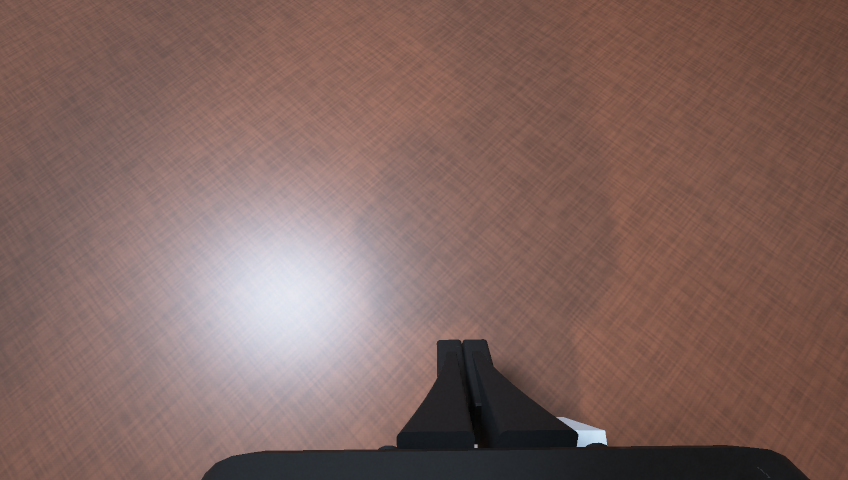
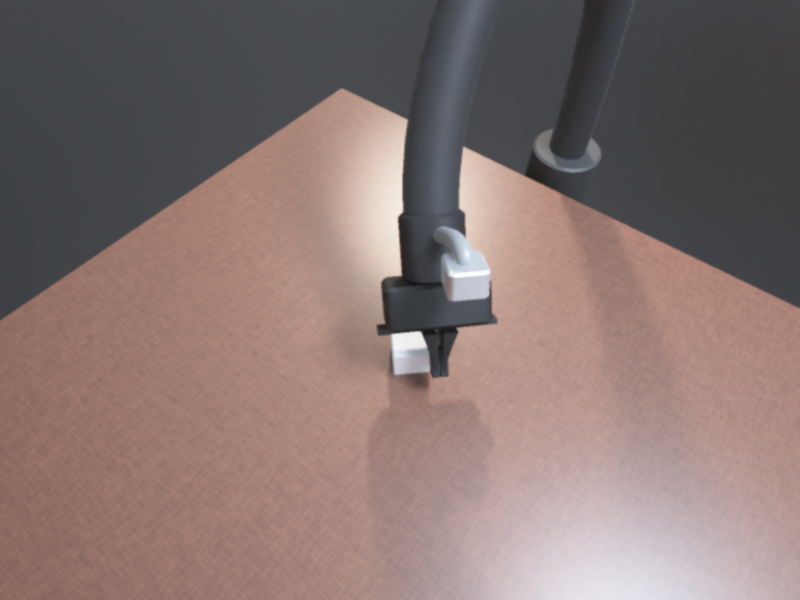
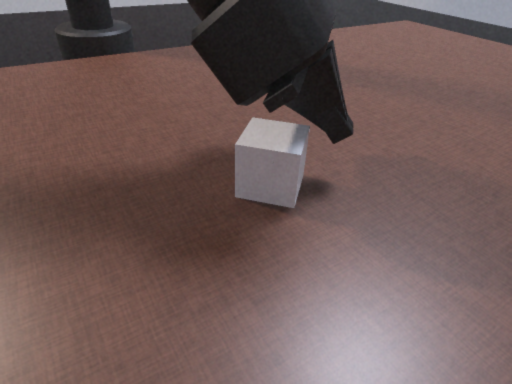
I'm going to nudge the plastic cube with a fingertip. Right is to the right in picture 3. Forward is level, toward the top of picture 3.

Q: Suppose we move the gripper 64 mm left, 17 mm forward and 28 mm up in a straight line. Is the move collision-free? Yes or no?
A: No
